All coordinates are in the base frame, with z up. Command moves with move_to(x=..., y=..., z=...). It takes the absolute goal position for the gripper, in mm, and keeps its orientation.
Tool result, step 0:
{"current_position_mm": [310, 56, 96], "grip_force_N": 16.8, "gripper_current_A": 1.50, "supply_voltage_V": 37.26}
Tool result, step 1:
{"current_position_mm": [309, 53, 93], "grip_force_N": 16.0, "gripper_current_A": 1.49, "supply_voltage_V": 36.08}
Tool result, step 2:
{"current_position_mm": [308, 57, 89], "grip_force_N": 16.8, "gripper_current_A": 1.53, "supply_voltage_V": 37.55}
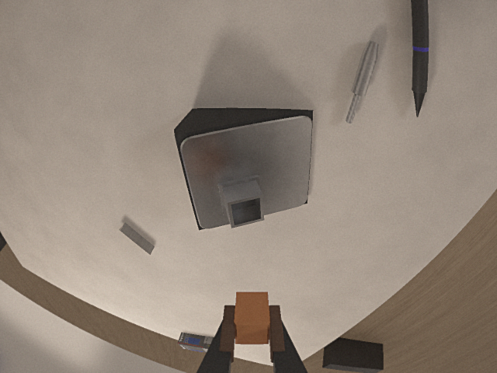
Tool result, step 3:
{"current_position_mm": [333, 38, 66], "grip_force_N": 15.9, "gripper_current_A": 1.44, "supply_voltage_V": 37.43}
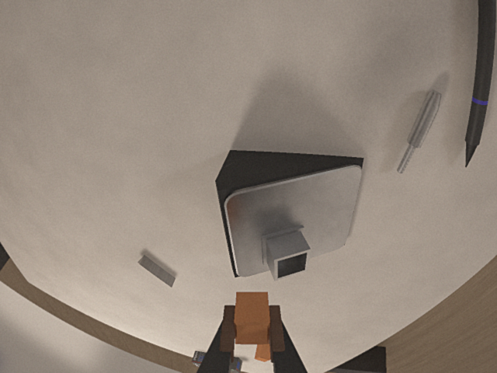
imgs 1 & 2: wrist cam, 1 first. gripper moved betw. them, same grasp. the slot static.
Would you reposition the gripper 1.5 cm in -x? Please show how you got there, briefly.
Now at [333, 38, 66]
Move by [-15, 0, 0]
x: 333 - 15 = 318
y: 38 + 0 = 38
z: 66 + 0 = 66
Answer: move_to(x=318, y=38, z=66)
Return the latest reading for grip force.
15.9 N
